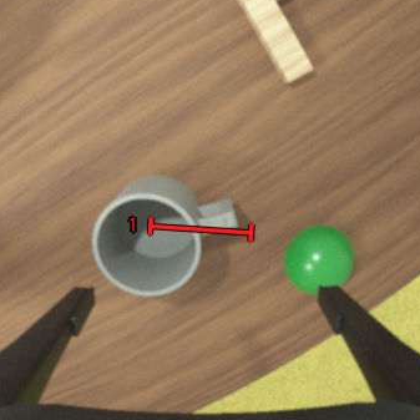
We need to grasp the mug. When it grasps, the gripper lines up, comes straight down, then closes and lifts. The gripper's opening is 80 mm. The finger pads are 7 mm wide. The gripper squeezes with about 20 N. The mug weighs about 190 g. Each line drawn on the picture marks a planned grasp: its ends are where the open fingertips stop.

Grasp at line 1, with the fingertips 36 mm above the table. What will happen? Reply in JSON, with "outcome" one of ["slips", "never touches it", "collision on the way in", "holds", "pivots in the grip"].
{"outcome": "holds"}
